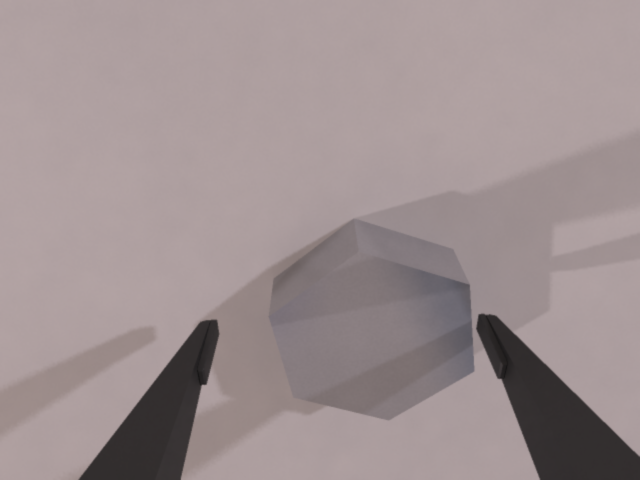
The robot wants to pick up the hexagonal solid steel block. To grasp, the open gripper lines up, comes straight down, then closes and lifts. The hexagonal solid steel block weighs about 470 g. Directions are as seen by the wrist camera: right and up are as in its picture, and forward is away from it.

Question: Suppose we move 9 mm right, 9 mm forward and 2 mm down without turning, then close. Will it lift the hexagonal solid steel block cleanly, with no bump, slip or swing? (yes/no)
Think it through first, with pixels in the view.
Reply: Open fingertips: (253, 327) and (497, 322)
Their height above the table: 12 mm
Way in: clear.
The fingers overlap it by 8 mm from their tips.
Width at the pads: 60 mm
Once gripped, the pads press on it about 10° from head-on.
Weight: about 470 g
Center of mass: (372, 324), 1 mm horizontally from the middle of where it's gripped
The pads can hold that.
Answer: yes
